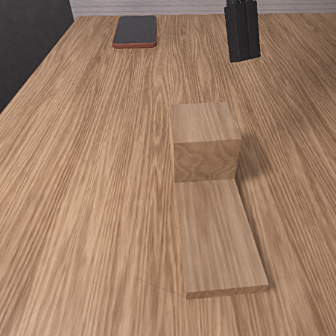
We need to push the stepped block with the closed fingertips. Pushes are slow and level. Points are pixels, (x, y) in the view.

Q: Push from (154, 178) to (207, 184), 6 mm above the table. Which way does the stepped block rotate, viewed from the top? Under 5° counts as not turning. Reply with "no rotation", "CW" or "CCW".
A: CCW
